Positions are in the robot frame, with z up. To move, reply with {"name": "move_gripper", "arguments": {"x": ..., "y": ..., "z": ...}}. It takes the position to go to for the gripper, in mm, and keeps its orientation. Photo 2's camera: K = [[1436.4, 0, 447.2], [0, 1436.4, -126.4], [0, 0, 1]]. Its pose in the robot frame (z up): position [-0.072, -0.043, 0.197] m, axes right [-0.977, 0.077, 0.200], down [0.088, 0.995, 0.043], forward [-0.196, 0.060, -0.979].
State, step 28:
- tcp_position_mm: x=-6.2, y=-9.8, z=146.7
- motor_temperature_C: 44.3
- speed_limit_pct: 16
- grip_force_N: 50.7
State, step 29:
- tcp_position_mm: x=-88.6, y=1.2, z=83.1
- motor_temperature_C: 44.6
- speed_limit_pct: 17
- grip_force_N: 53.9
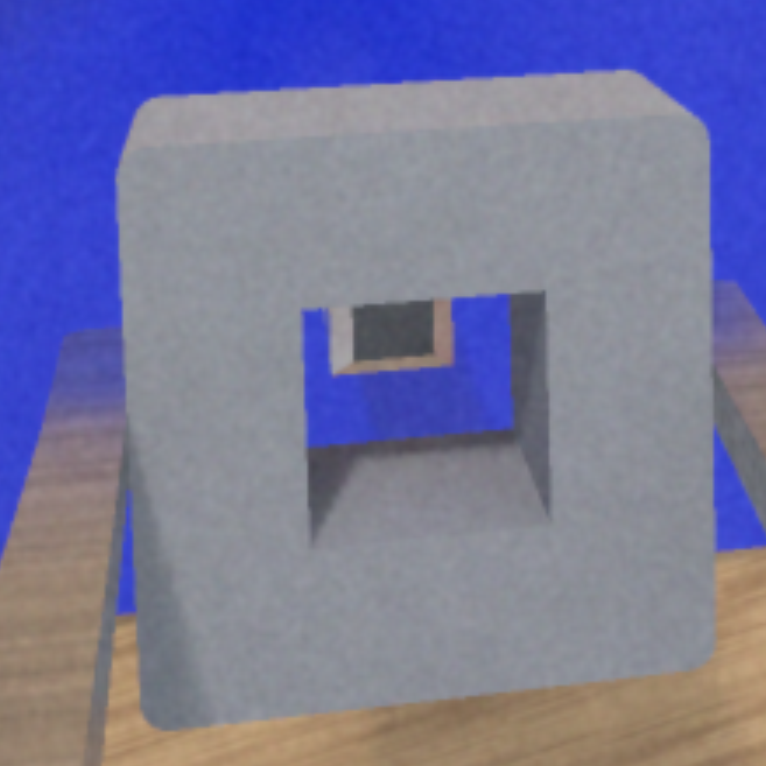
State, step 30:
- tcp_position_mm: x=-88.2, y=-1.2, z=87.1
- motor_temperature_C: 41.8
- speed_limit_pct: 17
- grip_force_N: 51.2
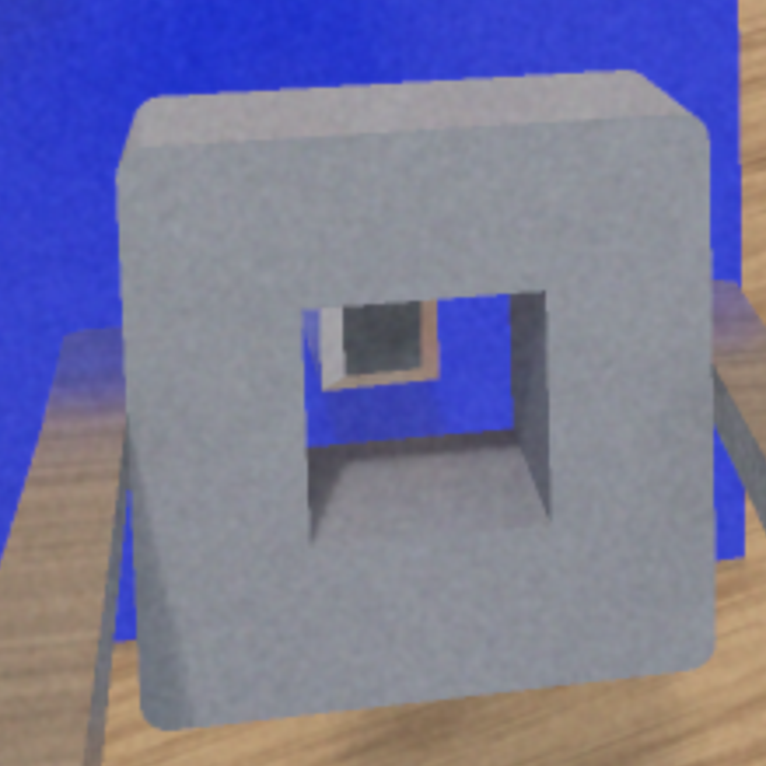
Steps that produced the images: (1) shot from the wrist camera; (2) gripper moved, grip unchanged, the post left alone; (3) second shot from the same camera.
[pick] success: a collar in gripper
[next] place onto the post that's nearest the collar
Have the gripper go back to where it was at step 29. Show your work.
Now at x=-88.2, y=-1.2, z=87.1
Move by x=-0.4, y=2.4, z=-4.0
x: -88.2 - 0.4 = -88.6
y: -1.2 + 2.4 = 1.2
z: 87.1 - 4.0 = 83.1
So: {"name": "move_gripper", "arguments": {"x": -88.6, "y": 1.2, "z": 83.1}}

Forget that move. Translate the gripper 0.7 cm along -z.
{"name": "move_gripper", "arguments": {"x": -88.2, "y": -1.2, "z": 80.1}}
